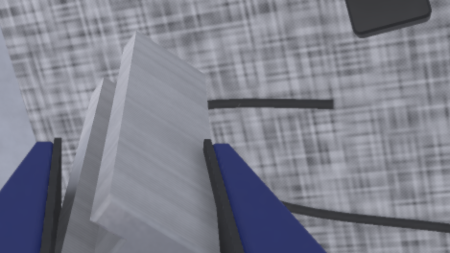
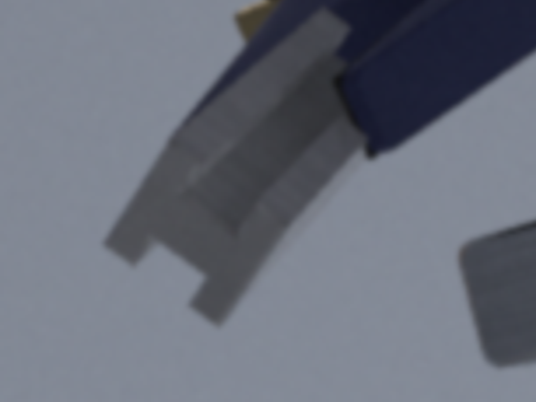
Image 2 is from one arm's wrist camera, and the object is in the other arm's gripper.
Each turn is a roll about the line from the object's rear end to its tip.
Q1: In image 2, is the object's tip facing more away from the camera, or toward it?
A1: toward

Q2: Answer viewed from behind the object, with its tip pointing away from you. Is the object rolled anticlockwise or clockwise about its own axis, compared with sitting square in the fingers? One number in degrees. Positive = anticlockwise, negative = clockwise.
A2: -31.4
